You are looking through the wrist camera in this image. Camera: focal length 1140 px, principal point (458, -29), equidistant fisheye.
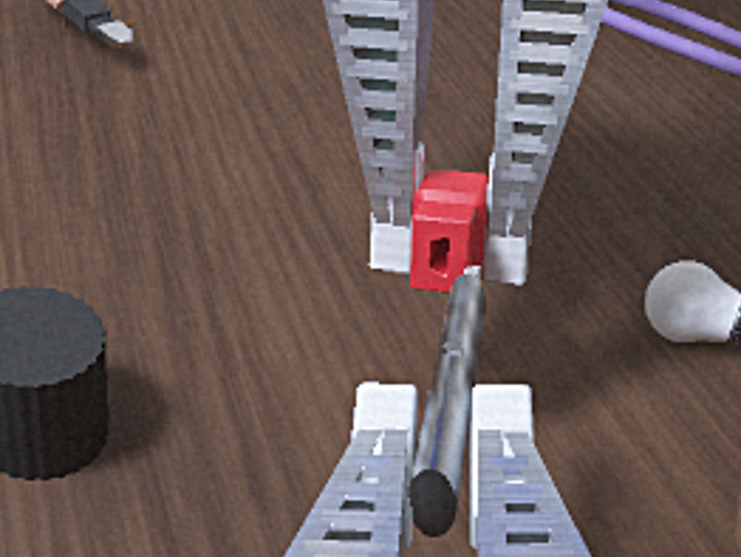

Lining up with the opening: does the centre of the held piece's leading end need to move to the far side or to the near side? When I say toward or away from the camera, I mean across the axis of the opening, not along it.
far side
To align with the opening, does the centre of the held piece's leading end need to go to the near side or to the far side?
far side
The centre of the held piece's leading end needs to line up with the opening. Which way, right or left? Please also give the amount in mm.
6 mm left
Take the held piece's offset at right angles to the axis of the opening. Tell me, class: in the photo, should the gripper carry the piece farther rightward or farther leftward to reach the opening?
It should carry it farther leftward.
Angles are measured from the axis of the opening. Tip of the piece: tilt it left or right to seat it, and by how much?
Right by 4°
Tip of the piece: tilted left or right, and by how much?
Left by 4°
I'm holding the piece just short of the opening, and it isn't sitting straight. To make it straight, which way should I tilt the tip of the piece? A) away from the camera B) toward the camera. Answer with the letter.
A
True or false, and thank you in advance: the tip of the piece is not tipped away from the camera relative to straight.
True
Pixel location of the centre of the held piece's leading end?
(471, 280)
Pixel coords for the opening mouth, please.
(439, 256)
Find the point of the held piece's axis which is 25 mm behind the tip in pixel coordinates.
(455, 371)
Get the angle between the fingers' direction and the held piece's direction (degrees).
7
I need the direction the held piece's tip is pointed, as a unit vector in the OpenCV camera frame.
[0.10, -0.30, 0.95]
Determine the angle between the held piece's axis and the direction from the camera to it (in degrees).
33
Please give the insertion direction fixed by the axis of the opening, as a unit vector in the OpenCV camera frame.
[0.13, -0.15, 0.98]
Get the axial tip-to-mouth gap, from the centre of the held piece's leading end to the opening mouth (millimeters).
12
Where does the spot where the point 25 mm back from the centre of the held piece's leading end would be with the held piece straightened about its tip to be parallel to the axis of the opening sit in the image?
(451, 348)
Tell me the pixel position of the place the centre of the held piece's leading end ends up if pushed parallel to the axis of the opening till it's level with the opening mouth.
(479, 252)
